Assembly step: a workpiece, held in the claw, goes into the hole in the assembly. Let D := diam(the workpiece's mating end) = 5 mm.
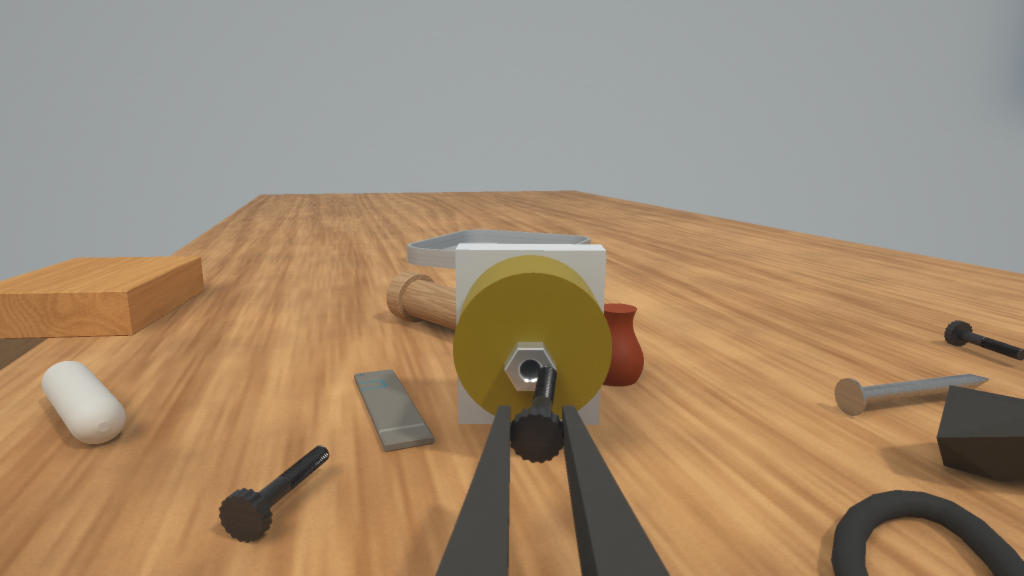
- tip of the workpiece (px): [547, 373]

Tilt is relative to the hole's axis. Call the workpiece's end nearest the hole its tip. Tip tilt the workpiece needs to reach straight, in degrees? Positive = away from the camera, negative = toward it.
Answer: +3°
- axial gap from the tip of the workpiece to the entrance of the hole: 2 mm
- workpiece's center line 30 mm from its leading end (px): [537, 431]
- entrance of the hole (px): [530, 370]
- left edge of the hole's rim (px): [519, 371]

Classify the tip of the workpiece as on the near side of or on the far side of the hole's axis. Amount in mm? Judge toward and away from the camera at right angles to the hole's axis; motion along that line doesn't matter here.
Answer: far side, 1 mm

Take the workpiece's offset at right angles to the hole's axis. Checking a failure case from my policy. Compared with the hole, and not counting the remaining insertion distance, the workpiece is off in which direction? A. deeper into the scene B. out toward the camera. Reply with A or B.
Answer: A
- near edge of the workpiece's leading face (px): [546, 365]
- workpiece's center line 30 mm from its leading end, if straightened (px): [555, 422]
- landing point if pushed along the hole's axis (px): [547, 370]

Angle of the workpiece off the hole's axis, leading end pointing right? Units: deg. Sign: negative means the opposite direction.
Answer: +8

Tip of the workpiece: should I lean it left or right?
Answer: Left.

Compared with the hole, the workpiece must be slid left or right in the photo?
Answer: Left

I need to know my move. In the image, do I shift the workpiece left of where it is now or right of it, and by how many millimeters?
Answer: Left of it, 5 mm
